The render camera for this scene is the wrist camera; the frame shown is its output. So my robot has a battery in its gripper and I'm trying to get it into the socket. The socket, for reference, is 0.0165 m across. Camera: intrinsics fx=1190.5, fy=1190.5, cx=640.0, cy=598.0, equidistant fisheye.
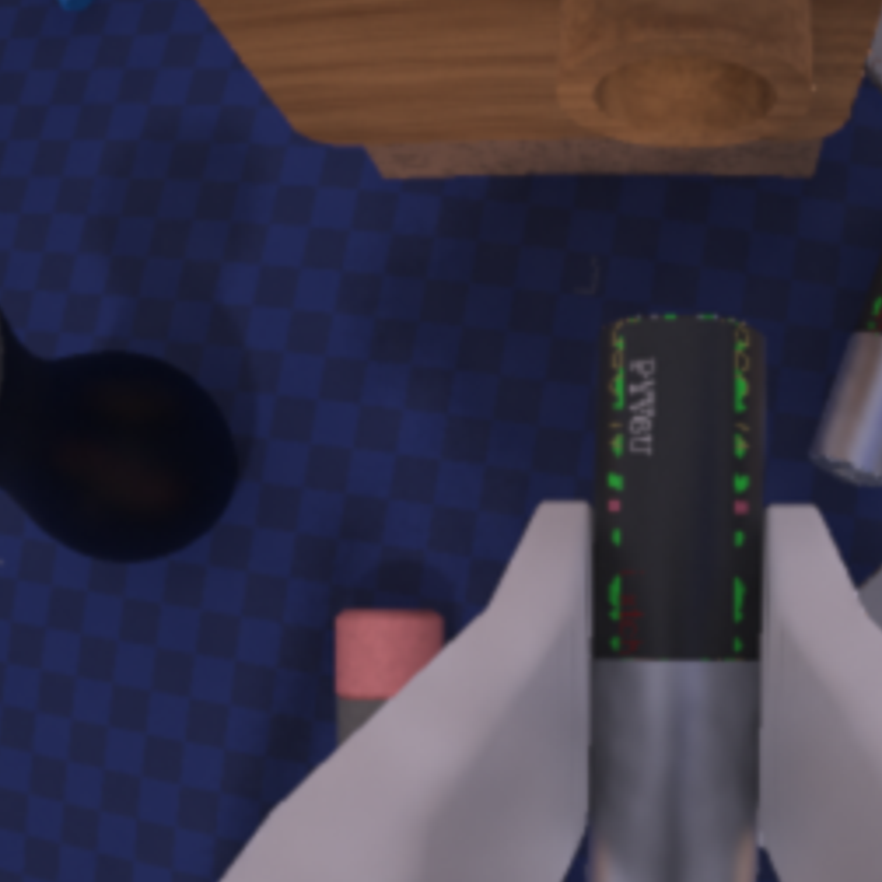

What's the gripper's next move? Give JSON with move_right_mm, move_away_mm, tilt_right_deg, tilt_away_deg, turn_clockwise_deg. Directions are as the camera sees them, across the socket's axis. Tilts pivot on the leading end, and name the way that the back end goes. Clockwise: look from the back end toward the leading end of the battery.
{"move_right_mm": 0.2, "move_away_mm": 0.1, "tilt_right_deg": 0, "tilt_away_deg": 0, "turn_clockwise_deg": 0}
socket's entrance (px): (684, 98)
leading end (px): (680, 334)
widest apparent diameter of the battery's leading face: 167 px
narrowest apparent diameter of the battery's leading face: 42 px
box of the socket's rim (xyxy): [593, 56, 776, 134]
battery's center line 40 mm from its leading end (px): (673, 807)
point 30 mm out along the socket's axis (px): (681, 420)
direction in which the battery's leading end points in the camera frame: [0.02, -1.00, 0.03]
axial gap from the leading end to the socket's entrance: 22.5 mm
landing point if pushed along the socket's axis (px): (682, 97)
